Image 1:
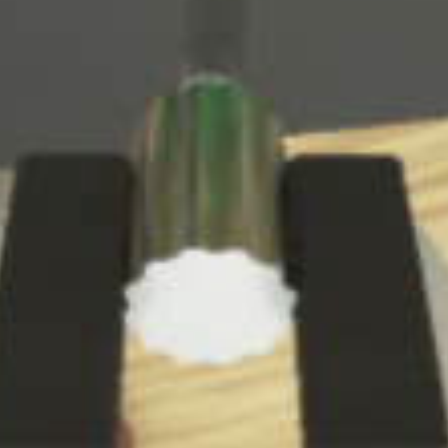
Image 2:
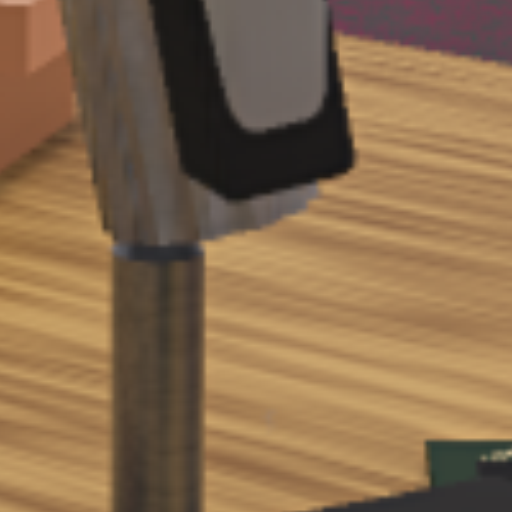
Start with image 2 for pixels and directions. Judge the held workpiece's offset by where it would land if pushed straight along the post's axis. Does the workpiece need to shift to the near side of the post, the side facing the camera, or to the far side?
near

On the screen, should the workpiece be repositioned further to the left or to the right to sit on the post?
It should be repositioned further to the left.

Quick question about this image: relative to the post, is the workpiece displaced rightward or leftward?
It's displaced rightward.

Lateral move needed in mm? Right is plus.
-3 mm

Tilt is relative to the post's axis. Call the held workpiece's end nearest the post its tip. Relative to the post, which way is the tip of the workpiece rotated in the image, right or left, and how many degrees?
Right, 11 degrees
